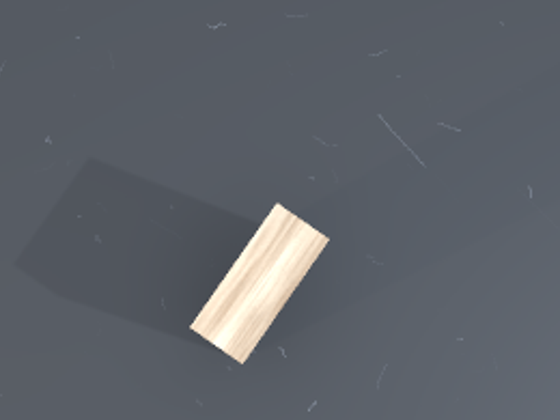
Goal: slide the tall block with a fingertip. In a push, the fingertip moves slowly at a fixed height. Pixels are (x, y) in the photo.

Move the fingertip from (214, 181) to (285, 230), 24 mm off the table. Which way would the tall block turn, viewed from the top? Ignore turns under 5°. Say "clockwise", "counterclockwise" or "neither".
clockwise
